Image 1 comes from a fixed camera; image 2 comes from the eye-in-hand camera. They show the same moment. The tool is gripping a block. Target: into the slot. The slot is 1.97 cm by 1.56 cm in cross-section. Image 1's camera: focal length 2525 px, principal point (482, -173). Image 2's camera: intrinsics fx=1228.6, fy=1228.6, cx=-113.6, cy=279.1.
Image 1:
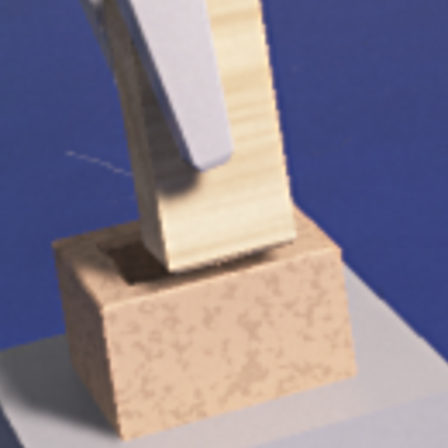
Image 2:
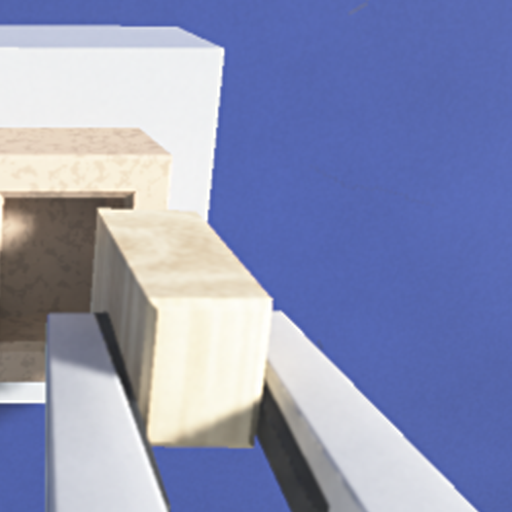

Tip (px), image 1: (220, 248)
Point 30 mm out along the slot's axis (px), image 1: (159, 20)
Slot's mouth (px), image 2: (60, 273)
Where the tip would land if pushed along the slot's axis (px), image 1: (223, 264)
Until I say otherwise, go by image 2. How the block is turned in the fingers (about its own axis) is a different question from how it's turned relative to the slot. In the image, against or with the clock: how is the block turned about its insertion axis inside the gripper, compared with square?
with the clock
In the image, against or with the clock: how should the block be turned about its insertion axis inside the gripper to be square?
against the clock
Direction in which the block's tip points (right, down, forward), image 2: [0.01, -0.32, 0.95]
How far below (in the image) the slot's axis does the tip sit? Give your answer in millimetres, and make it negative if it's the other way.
-1.1
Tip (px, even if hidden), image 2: (140, 269)
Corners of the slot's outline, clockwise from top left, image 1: (103, 242), (247, 206), (284, 243), (134, 281)
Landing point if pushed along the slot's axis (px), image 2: (136, 264)
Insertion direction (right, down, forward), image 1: [0.11, 0.97, 0.22]
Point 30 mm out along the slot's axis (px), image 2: (113, 363)
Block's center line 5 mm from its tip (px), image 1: (214, 209)
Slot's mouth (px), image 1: (192, 242)
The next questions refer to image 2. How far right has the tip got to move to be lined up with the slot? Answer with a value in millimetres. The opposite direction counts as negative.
-9.7
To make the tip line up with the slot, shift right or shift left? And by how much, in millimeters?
Left, 9.7 mm
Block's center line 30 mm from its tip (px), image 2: (193, 360)
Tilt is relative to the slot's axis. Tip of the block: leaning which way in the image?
Right
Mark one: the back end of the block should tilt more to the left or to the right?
right
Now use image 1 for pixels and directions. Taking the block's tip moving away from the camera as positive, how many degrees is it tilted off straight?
-3°
